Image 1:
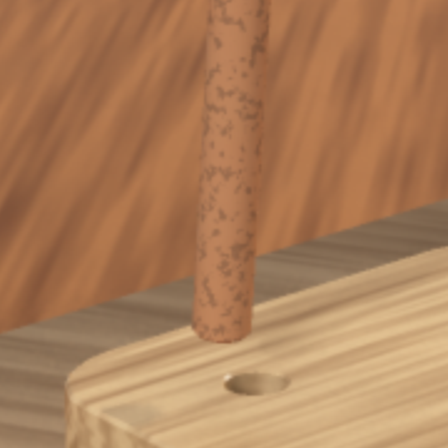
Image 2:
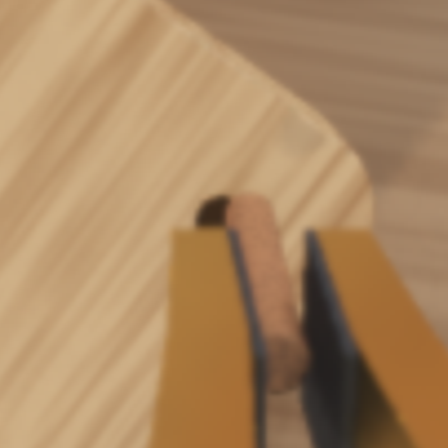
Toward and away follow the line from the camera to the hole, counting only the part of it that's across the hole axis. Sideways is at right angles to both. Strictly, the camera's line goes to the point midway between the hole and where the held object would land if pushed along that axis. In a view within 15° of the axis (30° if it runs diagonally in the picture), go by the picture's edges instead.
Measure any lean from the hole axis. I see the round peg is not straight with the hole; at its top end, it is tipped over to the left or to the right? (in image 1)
It is tipped to the right.
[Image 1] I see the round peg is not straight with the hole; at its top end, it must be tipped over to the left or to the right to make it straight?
It must be tipped to the left.
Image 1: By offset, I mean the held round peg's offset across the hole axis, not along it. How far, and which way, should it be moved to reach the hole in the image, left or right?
3.8 mm right
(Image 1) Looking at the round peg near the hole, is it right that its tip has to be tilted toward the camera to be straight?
Yes
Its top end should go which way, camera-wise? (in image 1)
Away from the camera.
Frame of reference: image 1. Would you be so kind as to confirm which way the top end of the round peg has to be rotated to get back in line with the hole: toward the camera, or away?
Away
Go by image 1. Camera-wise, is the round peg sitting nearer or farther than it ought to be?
nearer
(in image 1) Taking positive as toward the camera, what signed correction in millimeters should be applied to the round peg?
-1.7 mm
